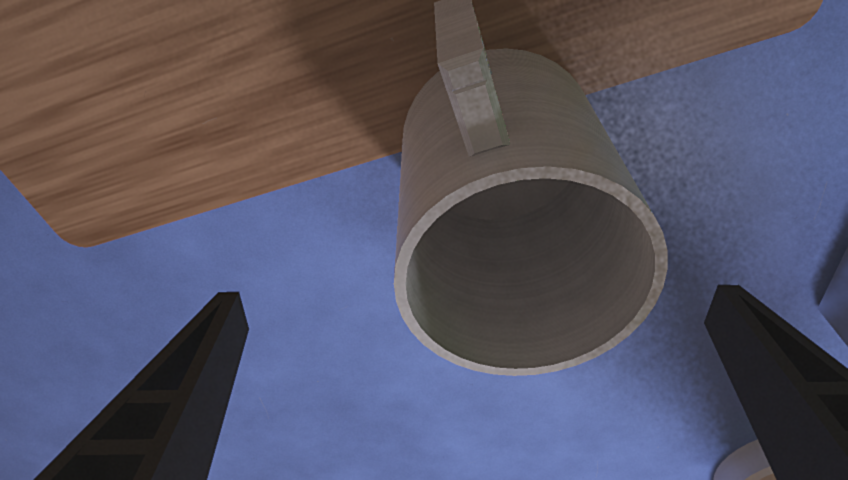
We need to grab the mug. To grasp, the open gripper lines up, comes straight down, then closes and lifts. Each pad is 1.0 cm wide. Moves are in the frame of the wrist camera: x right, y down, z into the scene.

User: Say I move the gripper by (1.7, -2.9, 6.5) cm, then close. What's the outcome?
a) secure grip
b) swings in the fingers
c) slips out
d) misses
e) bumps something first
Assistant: a

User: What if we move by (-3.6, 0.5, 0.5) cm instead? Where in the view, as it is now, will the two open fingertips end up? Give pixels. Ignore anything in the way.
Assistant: (80, 329) and (524, 323)

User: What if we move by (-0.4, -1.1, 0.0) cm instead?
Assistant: (226, 255) and (692, 248)
